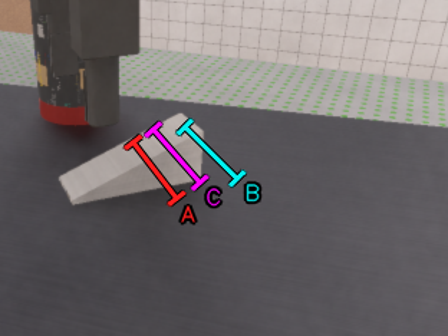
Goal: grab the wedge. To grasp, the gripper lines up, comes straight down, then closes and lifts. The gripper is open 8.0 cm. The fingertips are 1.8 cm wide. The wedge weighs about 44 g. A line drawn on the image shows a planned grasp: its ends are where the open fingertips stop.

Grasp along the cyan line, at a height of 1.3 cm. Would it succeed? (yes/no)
no
